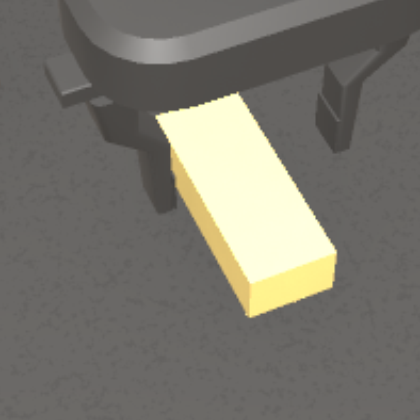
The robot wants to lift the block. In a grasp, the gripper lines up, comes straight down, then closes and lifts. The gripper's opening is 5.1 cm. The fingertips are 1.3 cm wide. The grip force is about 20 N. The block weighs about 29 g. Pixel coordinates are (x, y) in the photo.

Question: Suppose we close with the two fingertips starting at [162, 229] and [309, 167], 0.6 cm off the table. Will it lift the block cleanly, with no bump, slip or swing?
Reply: Yes
